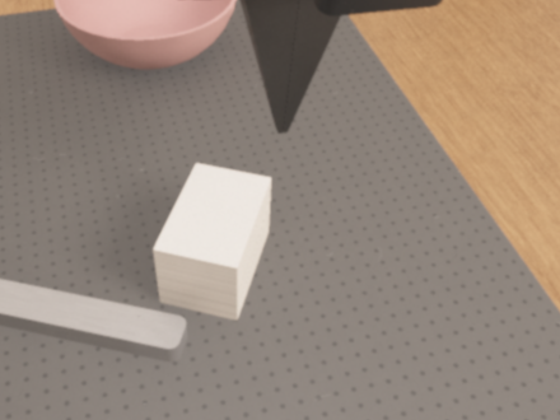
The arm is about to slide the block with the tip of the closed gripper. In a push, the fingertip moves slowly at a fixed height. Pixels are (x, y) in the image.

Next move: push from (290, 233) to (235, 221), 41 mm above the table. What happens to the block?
It slides along with almost no turn.
